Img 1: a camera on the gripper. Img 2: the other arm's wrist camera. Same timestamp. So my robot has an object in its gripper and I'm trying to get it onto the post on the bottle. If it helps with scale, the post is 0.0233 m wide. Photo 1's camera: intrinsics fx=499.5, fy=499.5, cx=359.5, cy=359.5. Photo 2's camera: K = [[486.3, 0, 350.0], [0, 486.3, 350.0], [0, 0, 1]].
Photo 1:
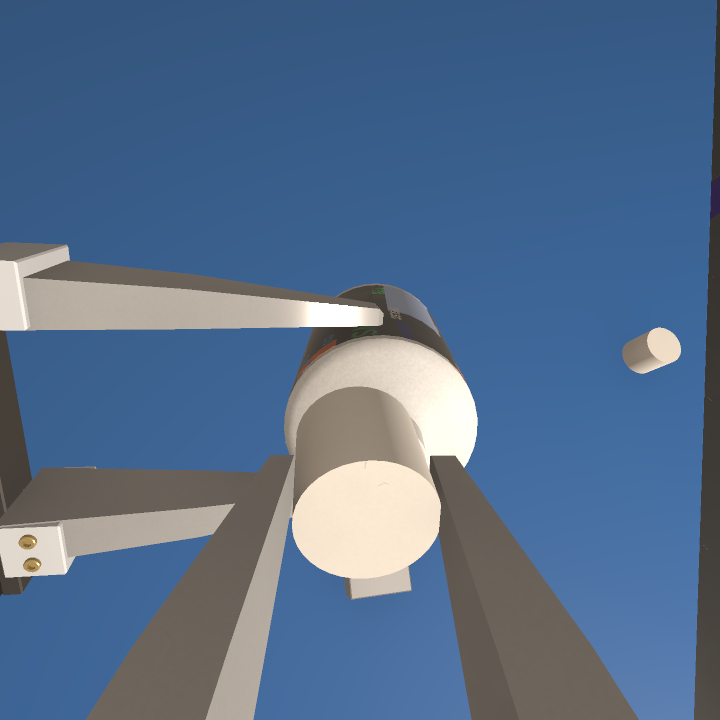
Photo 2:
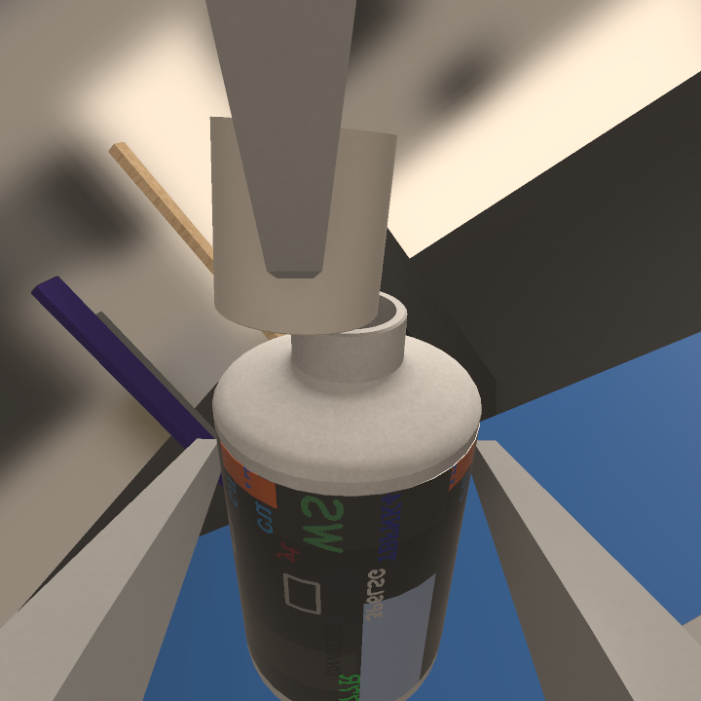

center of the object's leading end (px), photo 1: (355, 438)
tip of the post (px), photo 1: (383, 465)
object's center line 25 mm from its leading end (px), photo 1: (365, 506)
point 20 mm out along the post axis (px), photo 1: (386, 513)
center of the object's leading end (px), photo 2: (297, 306)
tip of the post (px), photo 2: (348, 308)
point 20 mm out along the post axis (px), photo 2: (350, 205)
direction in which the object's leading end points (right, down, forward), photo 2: [-0.09, 0.92, 0.39]
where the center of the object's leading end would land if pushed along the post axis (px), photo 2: (298, 324)
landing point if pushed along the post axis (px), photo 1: (355, 431)
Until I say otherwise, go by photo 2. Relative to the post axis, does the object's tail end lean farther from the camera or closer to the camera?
farther
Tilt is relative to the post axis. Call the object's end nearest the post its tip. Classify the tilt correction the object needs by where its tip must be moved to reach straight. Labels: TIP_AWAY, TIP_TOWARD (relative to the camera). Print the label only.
TIP_AWAY
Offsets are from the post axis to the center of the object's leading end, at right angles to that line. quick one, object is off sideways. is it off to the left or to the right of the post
to the left
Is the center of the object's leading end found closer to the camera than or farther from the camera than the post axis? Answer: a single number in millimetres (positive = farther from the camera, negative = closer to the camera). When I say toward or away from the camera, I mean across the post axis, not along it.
-7.2
